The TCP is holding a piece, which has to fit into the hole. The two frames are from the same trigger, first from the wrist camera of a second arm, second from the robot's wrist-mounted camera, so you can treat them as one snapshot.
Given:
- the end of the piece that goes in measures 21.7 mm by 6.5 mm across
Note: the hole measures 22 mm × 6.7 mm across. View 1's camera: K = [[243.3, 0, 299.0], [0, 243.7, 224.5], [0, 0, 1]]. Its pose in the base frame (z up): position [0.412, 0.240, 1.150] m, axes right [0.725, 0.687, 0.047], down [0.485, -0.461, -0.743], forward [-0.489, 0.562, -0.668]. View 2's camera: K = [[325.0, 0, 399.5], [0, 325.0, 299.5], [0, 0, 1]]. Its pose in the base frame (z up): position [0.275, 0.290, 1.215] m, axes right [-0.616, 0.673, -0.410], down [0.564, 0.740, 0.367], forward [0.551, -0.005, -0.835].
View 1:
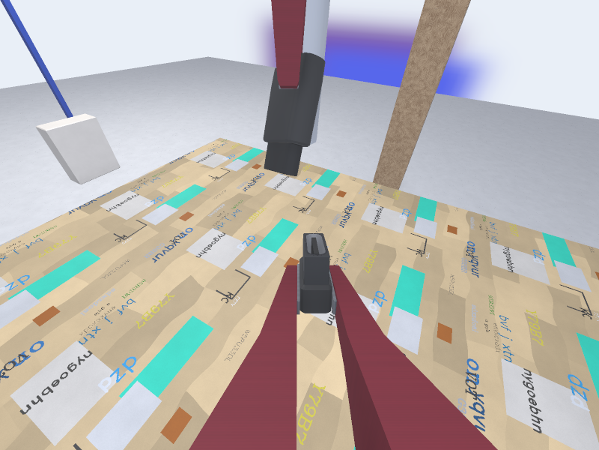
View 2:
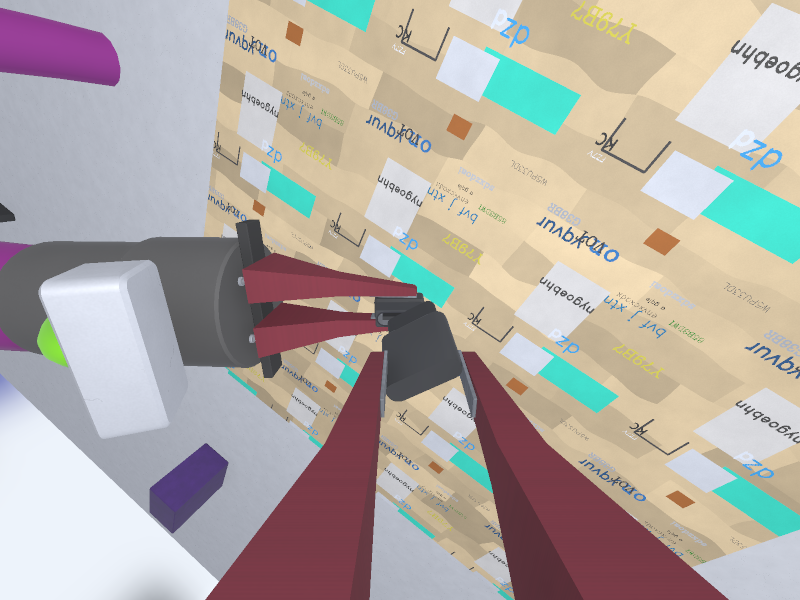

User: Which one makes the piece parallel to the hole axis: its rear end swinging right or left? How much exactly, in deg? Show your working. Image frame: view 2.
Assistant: Tip at [411, 315]
30 mm back along its center line: [420, 365]
If it were straight, that would be at [413, 351]
The difference has a component of 6.8 px right
At about 2.97 px/mm, that's 6.8 / 2.97 = 2.3 mm
Its rear end leans asin(2.3 / 30) = 4° that way, so its tip points left
Answer: Left, 4°

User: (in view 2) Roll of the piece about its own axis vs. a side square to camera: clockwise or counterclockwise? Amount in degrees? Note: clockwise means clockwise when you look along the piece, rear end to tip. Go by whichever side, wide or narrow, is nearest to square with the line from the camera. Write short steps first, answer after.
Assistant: Across its tip, its midline runs from [388, 326] to [434, 303]
Square to the camera, that would run from [385, 319] to [436, 310]
So it's rolled about 19° counterclockwise
Answer: Counterclockwise, 19°

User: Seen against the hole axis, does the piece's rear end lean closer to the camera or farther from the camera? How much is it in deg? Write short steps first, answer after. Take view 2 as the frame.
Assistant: If it were straight, the piece would be seen about 24° from end-on
It's seen about 35° from end-on
Its rear end leans 35 - 24 = 11° farther from the camera, so its tip points closer to the camera
Answer: Farther, 11°

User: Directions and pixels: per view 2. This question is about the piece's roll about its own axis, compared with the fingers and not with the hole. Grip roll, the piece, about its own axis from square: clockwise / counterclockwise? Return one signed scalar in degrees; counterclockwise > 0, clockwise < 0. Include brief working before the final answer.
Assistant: Across its tip, its midline runs from [388, 326] to [434, 303]
Square in the fingers, that would run from [385, 316] to [436, 314]
So it's rolled about 29° counterclockwise
Answer: 29

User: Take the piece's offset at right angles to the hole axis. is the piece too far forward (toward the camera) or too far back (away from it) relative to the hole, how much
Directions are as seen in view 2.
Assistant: too far forward, 14.2 mm

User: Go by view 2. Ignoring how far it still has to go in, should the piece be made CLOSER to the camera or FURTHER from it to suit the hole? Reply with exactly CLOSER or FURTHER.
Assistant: FURTHER

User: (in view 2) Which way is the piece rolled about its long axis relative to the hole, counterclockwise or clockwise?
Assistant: Counterclockwise

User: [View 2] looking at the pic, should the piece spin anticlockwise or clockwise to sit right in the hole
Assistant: clockwise
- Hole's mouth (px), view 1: [315, 243]
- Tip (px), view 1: [279, 172]
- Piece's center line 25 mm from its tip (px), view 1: [291, 103]
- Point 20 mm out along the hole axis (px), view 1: [316, 193]
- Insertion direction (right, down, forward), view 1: [-0.01, 0.95, 0.31]
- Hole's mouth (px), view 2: [399, 319]
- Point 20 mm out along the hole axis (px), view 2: [398, 337]
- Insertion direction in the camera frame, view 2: [0.00, -0.36, 0.93]
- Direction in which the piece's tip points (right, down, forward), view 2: [-0.08, -0.53, 0.84]
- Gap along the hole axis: 27.4 mm
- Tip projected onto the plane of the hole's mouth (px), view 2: [409, 292]
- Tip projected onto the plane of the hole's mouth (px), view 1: [280, 238]

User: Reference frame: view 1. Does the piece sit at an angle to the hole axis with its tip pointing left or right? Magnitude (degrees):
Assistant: Left, 11°

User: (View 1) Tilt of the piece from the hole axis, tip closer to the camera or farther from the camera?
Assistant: Closer

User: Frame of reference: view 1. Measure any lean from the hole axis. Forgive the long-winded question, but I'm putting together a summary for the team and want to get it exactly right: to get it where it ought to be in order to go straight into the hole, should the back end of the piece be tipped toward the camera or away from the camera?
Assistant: Toward
